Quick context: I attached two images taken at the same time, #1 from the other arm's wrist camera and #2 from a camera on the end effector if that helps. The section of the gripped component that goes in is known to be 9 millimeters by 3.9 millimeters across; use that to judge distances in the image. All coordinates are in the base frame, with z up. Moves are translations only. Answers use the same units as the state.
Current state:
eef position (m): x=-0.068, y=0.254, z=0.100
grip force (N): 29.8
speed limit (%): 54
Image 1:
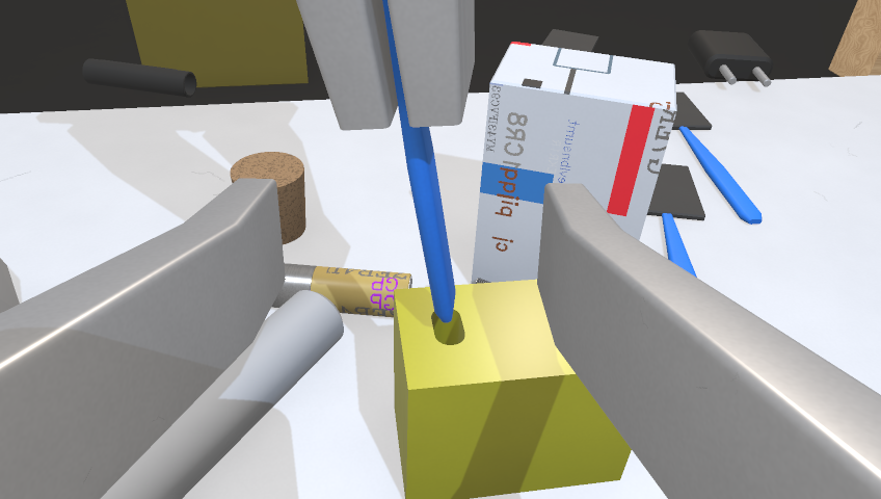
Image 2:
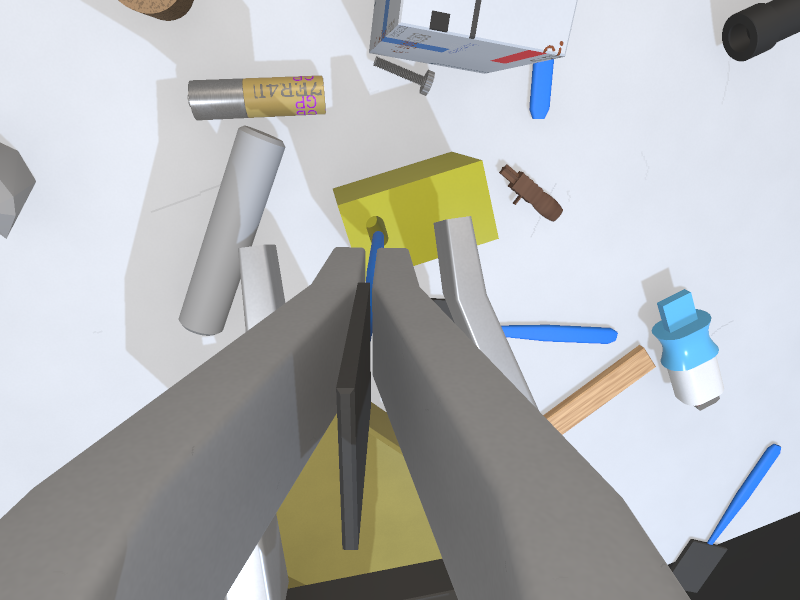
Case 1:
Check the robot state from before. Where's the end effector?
x=-0.068, y=0.254, z=0.100
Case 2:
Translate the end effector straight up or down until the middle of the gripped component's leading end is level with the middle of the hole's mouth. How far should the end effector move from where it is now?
x=0.000, y=0.000, z=-0.005
